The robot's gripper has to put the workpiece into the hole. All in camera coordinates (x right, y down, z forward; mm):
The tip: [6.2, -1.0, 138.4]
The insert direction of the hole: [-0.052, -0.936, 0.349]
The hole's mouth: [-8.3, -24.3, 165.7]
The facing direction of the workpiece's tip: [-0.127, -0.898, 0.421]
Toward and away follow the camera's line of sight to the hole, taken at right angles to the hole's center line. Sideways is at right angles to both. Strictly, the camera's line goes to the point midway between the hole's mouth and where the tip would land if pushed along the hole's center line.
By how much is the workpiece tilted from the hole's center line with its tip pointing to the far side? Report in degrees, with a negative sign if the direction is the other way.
5
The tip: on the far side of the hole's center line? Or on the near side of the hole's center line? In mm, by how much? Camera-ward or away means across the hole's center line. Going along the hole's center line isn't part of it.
Near side, 17.3 mm
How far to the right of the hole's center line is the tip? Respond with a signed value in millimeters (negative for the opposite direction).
13.1
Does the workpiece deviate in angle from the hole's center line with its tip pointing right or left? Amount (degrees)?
Left, 4°
